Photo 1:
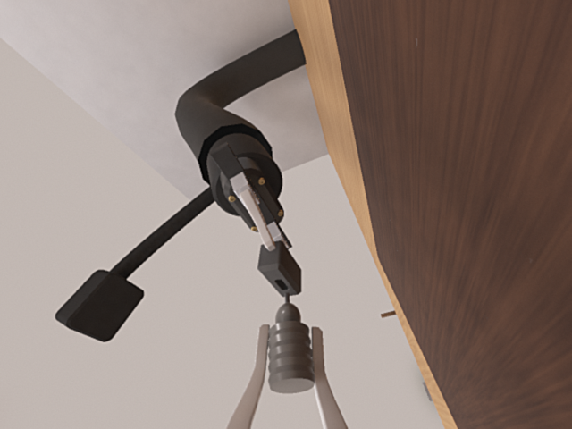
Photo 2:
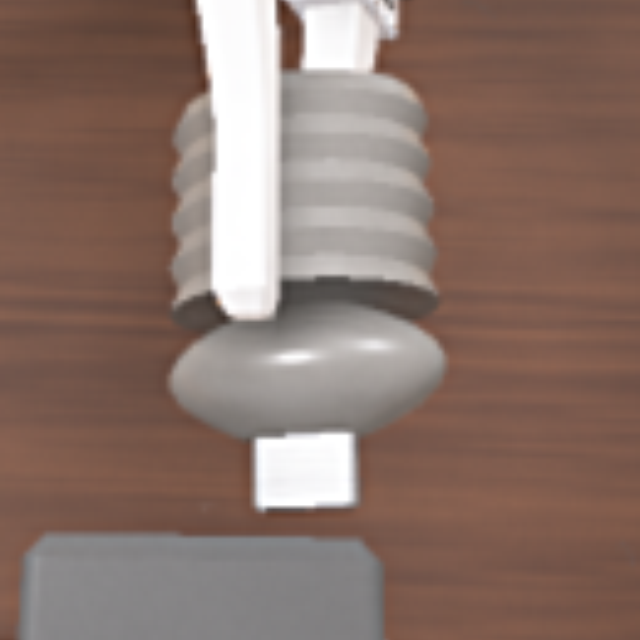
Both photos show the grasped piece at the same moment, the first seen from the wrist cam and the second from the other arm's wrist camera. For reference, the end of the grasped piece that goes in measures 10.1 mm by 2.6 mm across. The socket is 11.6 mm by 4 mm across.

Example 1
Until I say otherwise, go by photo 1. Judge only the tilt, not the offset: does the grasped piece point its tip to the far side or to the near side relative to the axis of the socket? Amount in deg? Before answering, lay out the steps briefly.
If it were straight, the grasped piece would be seen about 64° from end-on
It's seen about 61° from end-on
Its tail end leans 64 - 61 = 3° to the near side, so its tip points to the far side
=> far side, 3 degrees
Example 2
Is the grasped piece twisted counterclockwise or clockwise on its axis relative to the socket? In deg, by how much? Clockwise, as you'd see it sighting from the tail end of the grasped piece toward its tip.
clockwise, 23 degrees
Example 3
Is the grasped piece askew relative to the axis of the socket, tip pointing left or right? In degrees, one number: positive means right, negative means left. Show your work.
Tip at (286,297)
30 mm back along its center line: (290,359)
If it were straight, that would be at (284,359)
The difference has a component of 6.2 px right
At about 2.21 px/mm, that's 6.2 / 2.21 = 2.8 mm
Its tail end leans asin(2.8 / 30) = 5° that way, so its tip points left
=> -5
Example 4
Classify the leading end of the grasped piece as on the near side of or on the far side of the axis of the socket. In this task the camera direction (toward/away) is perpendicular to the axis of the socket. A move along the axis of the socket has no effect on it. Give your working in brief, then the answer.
Photo 1: tip at (286,297), socket at (281,285)
Photo 2: tip at (306,508), socket at (213,537)
Let g be the gap along the axis, d the offset away from photo 1's camera, and s the offset to the right in photo 1
s ≈ 2.9 mm
In photo 1 it looks 6.2 mm out along the axis: 0.88 g + 0.48 d - 0.01 s = 6.2
In photo 2 it looks 8.6 mm across the axis (right is positive): 0.92 d + 0.39 s = 8.6
Solving: g = 2.7 mm, d = 8.1 mm
=> far side
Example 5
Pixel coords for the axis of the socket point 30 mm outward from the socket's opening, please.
(278,347)
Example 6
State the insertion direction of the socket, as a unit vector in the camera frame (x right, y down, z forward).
[0.04, -0.70, 0.71]
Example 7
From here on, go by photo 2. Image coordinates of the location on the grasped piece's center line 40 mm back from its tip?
(297,114)
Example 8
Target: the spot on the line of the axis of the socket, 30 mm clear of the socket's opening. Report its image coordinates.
(217,219)
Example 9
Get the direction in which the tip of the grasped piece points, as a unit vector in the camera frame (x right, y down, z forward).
[-0.01, 0.90, -0.43]
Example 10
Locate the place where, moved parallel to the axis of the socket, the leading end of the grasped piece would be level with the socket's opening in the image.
(307,538)
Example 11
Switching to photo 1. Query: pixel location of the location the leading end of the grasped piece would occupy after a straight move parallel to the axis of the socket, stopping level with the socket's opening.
(286,292)
